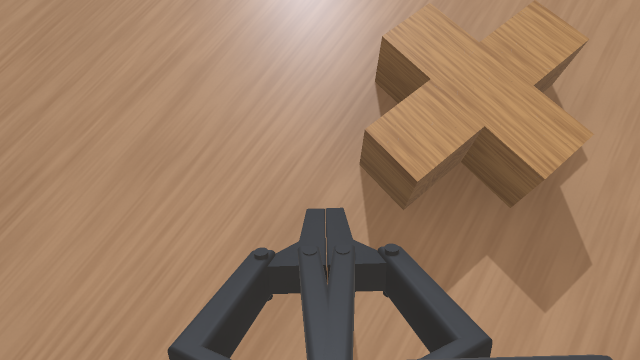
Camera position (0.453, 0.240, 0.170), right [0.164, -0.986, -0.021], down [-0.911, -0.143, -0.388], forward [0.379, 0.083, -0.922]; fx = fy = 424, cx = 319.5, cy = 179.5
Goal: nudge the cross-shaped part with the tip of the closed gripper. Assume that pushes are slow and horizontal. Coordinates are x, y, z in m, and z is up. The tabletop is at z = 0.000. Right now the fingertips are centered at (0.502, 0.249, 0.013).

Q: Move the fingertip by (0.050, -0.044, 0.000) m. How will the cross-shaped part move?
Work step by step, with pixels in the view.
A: The push goes from (325, 220) to (447, 123).
In the view, it goes mostly right.
The center of mass is at (469, 104).
The push's line passes through the center of mass.
Pushing right, through the center of mass, slides it with almost no turn.
Answer: It slides along with almost no turn.
